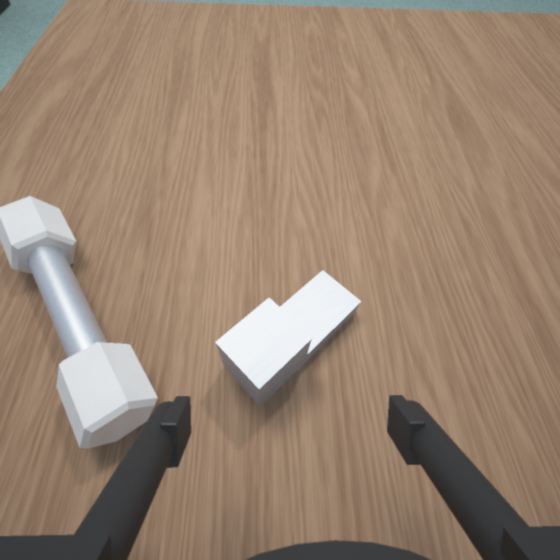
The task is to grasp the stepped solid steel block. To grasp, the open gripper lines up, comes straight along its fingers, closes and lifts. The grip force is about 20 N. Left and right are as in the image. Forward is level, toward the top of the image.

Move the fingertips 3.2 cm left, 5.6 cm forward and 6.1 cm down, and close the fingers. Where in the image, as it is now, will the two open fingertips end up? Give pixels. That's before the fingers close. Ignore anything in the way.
[170, 341] and [296, 341]

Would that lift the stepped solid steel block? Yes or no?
No

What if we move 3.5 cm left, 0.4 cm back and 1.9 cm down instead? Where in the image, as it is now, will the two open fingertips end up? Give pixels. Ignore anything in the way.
[120, 432] and [301, 431]

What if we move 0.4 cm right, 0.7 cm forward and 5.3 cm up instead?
[173, 354] and [448, 355]

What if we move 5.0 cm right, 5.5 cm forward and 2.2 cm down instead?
[301, 318] and [446, 318]

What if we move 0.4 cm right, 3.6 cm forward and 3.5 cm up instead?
[196, 296] and [408, 297]

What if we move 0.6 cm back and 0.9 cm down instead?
[193, 433] and [383, 431]

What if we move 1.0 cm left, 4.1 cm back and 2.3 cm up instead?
[122, 548] and [402, 543]

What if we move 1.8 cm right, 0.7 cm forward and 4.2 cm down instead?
[242, 416] and [394, 415]

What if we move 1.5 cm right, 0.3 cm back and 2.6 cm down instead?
[232, 433] and [403, 432]
